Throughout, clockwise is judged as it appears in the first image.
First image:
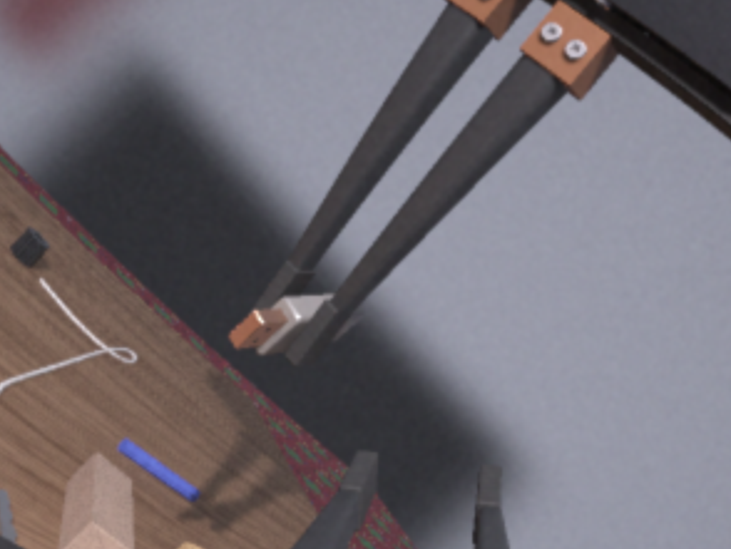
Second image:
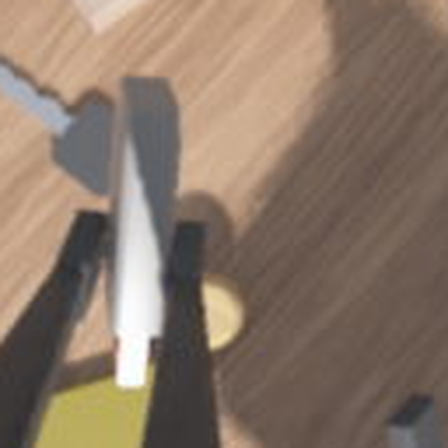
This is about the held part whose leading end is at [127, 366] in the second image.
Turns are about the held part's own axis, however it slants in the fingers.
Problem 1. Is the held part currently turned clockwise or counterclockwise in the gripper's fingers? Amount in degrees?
13° clockwise

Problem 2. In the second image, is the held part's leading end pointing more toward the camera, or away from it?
Away

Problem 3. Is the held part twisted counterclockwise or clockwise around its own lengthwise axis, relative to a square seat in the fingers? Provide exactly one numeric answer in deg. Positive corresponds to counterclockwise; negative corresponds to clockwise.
-13
